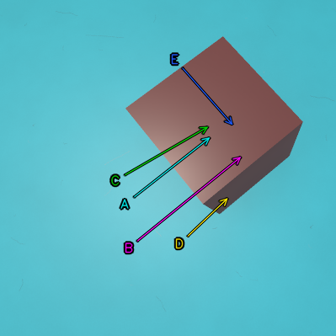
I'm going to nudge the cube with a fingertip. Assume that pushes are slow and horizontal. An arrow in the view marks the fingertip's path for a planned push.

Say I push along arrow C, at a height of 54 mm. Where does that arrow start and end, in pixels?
From (125, 174) to (207, 127)

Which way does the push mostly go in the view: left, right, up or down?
right

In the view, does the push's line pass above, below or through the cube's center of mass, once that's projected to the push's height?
Through it

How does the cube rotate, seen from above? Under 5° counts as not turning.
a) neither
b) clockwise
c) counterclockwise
a
